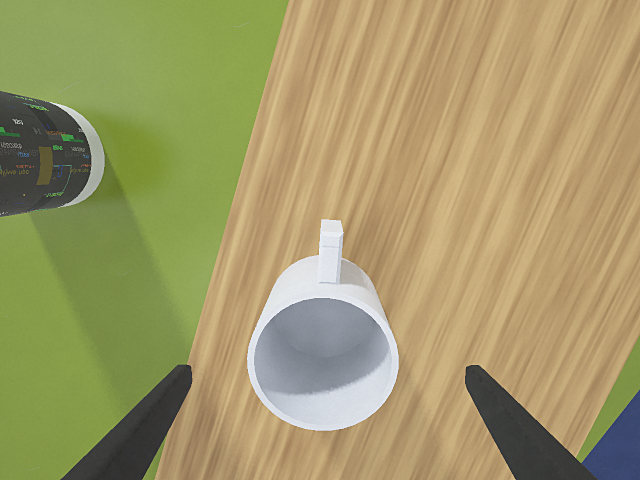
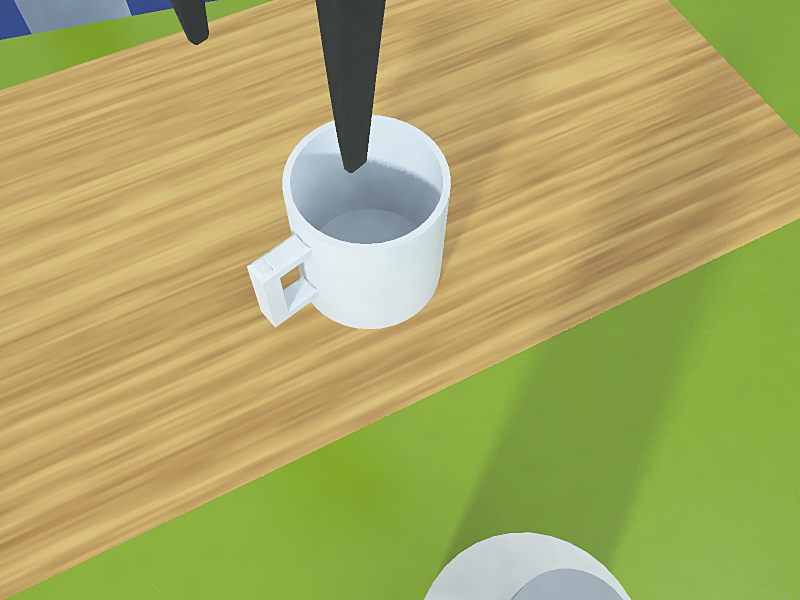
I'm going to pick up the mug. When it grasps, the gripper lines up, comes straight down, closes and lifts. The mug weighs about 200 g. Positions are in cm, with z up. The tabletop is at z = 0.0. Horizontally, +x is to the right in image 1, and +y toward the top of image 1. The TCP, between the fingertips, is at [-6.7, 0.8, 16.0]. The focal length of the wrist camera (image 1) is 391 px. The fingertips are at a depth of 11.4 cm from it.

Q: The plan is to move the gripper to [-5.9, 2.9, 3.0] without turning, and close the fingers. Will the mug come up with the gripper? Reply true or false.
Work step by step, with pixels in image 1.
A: Open fingertips: [275, 231] and [407, 230]
Their height above the table: 3.0 cm
Way in: clear.
The fingers overlap it by 3.7 cm from their tips.
Width at the pads: 1.2 cm
Once gripped, the pads press on it head-on.
Weight: about 200 g
Center of mass: [324, 318], 5.5 cm horizontally from the middle of where it's gripped
The pads can hold that.
Answer: true
